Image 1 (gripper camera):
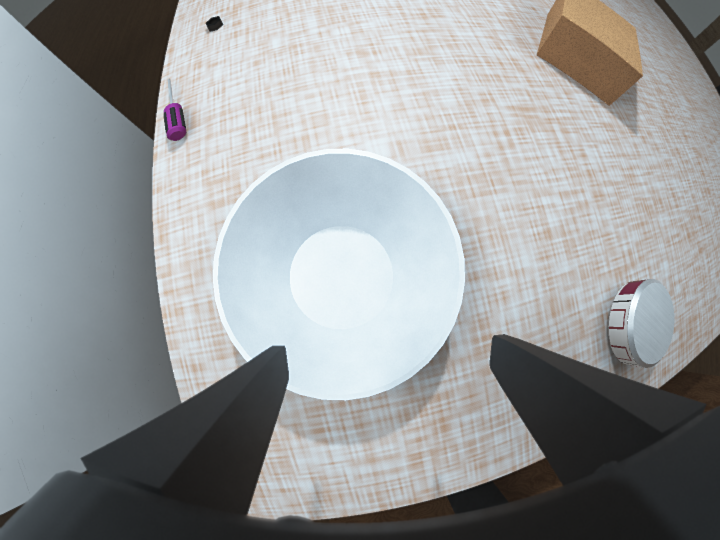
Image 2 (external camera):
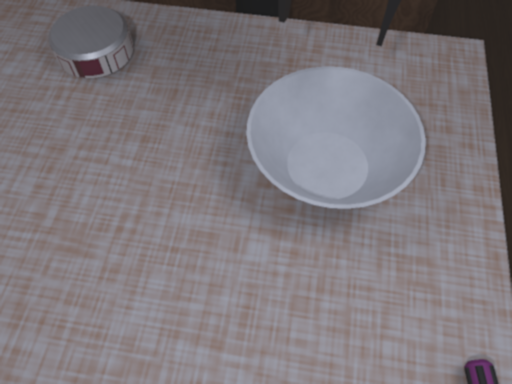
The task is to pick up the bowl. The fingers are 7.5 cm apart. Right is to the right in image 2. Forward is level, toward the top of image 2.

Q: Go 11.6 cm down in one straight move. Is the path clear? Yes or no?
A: No
